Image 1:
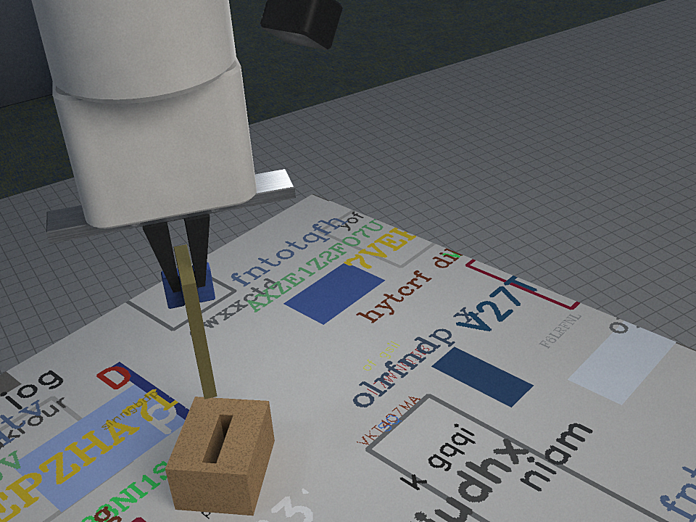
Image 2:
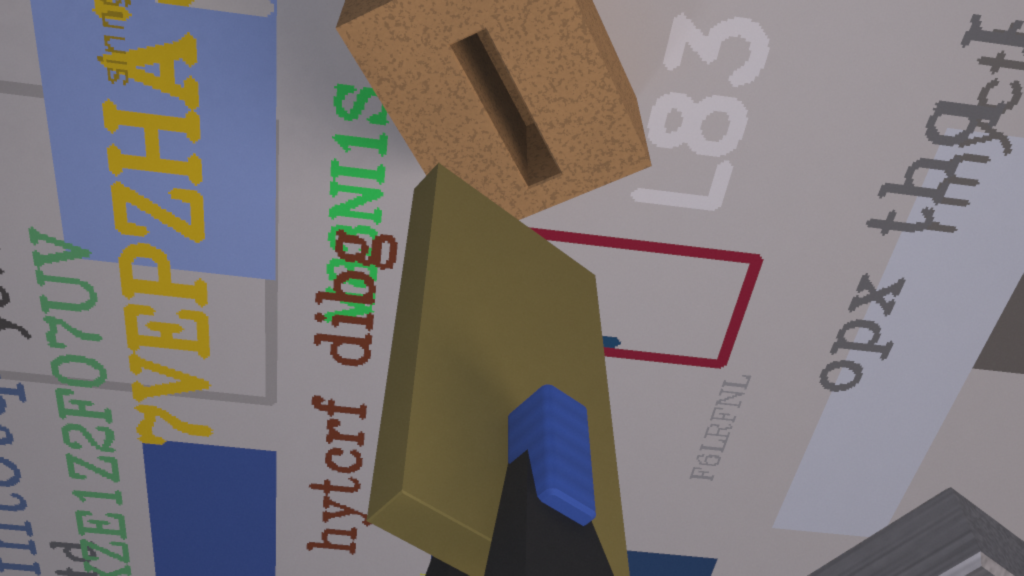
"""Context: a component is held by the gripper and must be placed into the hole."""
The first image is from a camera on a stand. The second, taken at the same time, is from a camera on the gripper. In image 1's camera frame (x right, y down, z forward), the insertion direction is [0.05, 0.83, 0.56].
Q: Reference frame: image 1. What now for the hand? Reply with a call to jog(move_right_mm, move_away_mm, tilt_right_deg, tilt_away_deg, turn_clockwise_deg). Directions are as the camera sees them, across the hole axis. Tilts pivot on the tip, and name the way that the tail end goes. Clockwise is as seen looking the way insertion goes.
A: jog(-0.2, -0.1, 0, 0, 24)
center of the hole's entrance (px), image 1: [217, 437]
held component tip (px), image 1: [206, 376]
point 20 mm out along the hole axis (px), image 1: [212, 410]
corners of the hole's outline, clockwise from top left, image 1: [219, 414], [232, 414], [215, 462], [201, 461]
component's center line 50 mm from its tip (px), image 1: [190, 297]
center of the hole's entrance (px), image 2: [507, 112]
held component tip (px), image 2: [507, 232]
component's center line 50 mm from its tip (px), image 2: [506, 450]
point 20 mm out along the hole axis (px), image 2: [507, 162]
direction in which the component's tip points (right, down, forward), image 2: [0.00, -0.59, 0.80]
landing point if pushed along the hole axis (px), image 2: [507, 111]
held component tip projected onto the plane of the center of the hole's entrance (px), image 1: [218, 437]
